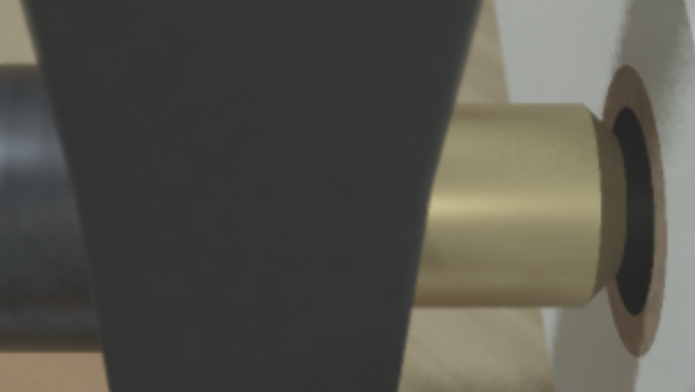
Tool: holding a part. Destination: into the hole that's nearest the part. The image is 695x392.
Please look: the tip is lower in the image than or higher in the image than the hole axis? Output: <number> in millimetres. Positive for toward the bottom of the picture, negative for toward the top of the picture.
0
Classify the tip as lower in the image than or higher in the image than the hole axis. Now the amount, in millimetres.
0 mm
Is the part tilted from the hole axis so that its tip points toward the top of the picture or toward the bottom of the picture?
down
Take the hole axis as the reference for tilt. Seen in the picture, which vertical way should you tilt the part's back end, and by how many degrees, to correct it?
Down, 2°
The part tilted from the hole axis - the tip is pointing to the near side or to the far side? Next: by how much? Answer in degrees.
near side, 1°
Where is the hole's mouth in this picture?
x=629, y=211
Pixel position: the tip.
x=611, y=205
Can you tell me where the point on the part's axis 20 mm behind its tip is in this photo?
x=266, y=206
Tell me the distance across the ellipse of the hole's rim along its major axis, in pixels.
209 px
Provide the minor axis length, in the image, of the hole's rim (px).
49 px
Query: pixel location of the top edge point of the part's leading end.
x=611, y=133
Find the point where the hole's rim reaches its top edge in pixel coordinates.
x=625, y=106
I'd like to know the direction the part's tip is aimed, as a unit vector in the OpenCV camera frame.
[1.00, -0.01, -0.03]
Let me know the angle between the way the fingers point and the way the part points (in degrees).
90°
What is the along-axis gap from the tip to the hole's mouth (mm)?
1 mm
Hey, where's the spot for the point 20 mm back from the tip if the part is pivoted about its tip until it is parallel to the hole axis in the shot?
x=266, y=218
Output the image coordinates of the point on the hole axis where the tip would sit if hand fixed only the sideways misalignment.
x=609, y=211
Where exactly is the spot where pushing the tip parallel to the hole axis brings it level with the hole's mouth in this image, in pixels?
x=632, y=204
